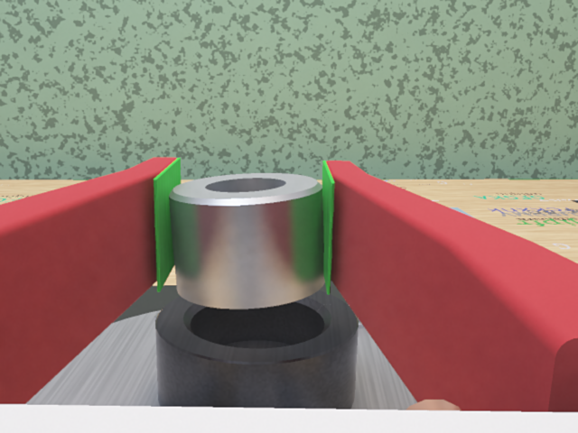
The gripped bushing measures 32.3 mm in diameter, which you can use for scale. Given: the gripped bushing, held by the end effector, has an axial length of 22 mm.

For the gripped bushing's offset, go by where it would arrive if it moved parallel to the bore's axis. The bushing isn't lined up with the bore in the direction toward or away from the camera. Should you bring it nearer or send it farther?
Farther
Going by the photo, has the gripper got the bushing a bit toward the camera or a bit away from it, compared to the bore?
A bit toward the camera, 13.3 mm.
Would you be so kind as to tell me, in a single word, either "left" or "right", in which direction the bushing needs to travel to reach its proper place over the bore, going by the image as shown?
right
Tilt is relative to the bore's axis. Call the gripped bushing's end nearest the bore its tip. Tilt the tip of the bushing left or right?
Left
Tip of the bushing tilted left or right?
Right
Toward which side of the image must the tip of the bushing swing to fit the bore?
Left
